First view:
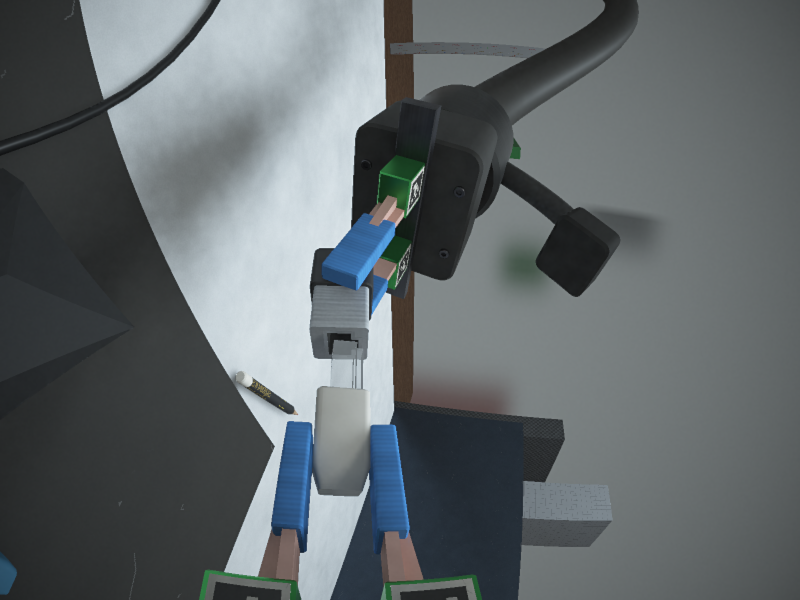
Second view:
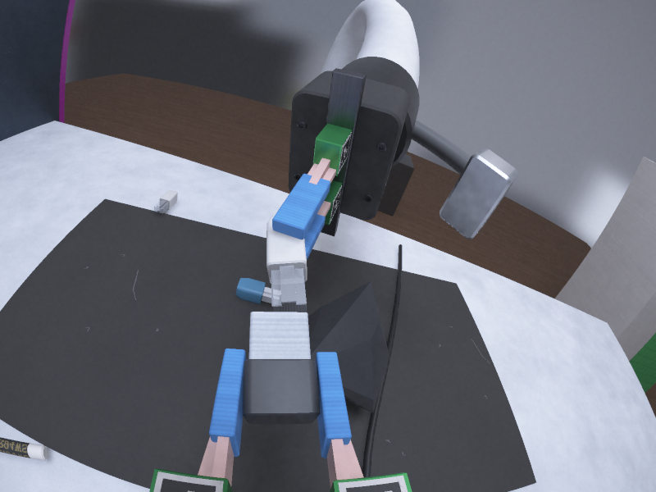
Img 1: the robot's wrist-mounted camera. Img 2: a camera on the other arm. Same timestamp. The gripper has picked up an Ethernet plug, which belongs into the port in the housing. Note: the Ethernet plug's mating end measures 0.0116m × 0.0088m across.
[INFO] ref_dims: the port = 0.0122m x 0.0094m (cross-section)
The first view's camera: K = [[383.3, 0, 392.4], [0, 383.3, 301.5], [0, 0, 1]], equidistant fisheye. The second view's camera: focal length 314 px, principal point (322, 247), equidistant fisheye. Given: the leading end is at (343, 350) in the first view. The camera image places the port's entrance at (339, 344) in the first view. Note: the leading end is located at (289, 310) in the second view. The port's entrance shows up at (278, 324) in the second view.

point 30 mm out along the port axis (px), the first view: (336, 436)
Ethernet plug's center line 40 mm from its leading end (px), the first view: (339, 486)
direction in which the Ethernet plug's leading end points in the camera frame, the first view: [-0.03, -0.79, 0.61]
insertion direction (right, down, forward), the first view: [-0.04, -0.77, 0.63]
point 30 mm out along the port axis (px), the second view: (278, 254)
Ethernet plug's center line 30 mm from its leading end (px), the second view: (286, 242)
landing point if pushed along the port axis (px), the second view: (290, 322)
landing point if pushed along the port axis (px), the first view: (344, 337)
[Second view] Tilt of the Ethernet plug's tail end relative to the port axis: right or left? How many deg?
left, 1.7°
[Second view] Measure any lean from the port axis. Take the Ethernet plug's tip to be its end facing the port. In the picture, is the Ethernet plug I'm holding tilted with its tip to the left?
No
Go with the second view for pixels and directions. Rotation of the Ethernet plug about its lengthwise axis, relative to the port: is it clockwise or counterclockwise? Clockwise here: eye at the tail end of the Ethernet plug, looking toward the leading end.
clockwise
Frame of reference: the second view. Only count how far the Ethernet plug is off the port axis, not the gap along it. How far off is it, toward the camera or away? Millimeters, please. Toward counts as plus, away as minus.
+1.4 mm
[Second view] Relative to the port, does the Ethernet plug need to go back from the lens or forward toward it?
Back from the lens, 1.4 mm.
